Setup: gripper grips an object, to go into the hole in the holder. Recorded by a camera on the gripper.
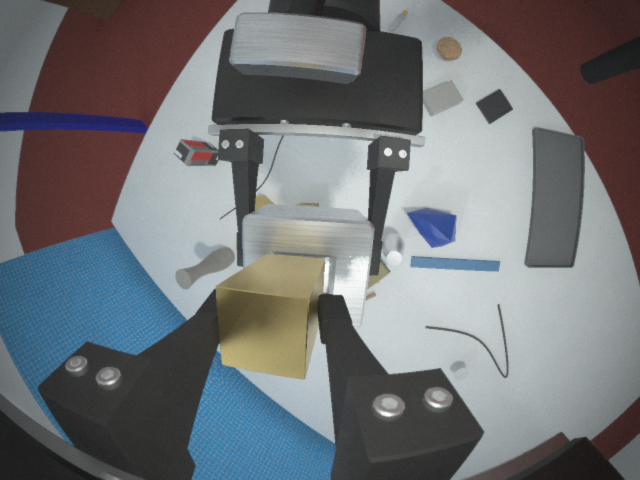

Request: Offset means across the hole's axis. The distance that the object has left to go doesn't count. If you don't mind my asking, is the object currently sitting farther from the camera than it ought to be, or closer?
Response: closer
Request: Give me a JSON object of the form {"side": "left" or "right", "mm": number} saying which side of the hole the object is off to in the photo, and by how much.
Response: {"side": "left", "mm": 3.6}
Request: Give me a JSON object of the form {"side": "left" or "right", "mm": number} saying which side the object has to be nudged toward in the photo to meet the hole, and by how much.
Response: {"side": "right", "mm": 3.6}
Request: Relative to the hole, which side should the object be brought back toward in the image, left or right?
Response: Right
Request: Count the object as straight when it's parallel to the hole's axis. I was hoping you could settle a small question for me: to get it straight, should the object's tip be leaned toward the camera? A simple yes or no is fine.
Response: Yes
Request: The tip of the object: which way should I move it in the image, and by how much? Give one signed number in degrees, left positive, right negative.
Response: 7°
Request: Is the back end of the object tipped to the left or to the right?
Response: left
